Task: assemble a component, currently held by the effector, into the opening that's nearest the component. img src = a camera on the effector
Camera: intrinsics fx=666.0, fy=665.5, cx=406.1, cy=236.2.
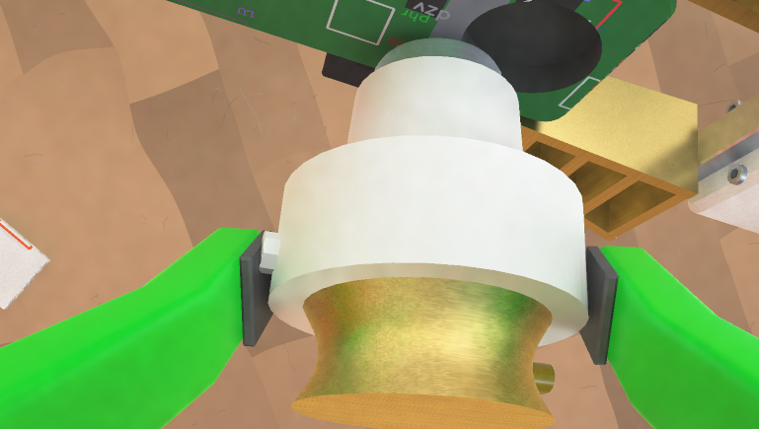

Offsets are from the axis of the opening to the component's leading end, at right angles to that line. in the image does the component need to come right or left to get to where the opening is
right
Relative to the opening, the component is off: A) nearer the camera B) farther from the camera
B
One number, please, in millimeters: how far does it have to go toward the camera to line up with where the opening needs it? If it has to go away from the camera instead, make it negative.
+7.8 mm
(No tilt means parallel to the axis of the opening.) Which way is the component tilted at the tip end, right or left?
Left
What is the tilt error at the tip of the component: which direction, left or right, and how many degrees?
Left, 5°
